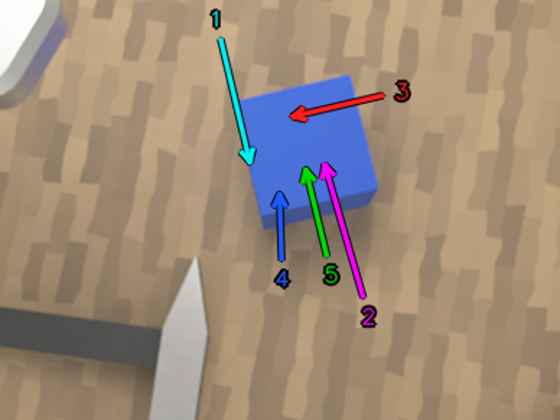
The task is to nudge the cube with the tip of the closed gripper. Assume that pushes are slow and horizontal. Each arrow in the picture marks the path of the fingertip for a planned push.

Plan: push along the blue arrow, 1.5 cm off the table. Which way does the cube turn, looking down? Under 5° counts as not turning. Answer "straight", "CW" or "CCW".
CW
